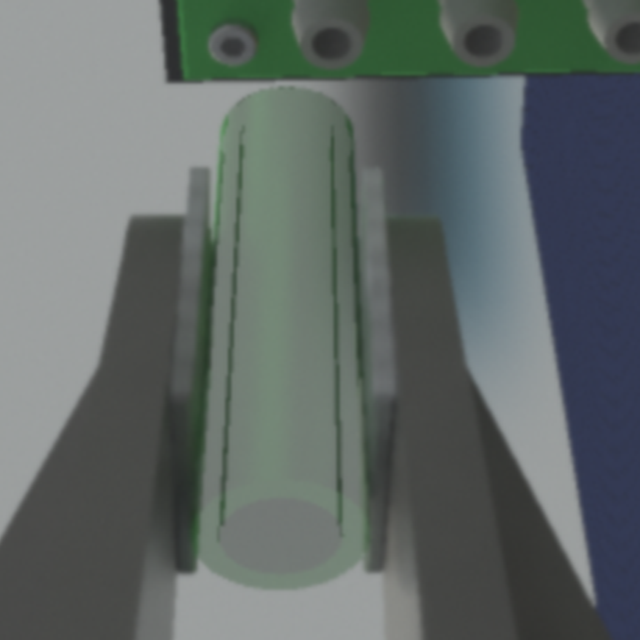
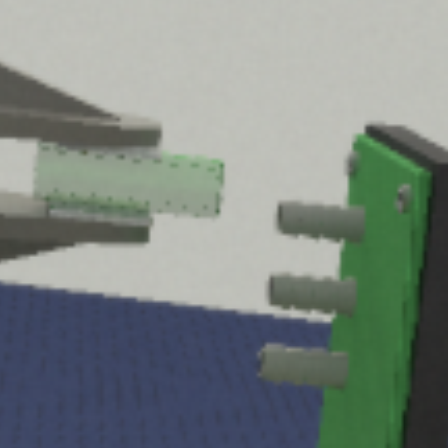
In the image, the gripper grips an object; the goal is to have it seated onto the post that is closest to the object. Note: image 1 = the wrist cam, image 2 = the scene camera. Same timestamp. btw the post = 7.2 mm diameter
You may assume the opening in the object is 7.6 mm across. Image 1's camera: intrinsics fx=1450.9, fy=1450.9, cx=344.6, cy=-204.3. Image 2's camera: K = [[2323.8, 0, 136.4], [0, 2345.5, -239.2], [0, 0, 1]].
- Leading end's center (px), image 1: (287, 135)
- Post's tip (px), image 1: (331, 44)
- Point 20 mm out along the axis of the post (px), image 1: (333, 203)
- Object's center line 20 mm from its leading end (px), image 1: (283, 336)
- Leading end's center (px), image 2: (219, 189)
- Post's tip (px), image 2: (278, 216)
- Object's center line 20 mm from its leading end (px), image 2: (114, 177)
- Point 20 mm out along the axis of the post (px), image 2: (173, 204)
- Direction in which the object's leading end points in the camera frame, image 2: [0.99, 0.12, 0.05]
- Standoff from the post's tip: 11.7 mm
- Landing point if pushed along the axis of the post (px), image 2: (280, 196)
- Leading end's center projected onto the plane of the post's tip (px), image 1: (289, 47)

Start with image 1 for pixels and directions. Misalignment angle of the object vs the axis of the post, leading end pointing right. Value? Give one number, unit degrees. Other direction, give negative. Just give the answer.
-1

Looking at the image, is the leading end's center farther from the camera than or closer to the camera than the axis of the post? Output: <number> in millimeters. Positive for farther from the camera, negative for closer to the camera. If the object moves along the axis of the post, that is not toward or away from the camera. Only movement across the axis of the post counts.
+0.4

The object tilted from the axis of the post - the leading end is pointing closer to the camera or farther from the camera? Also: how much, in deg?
3 deg closer
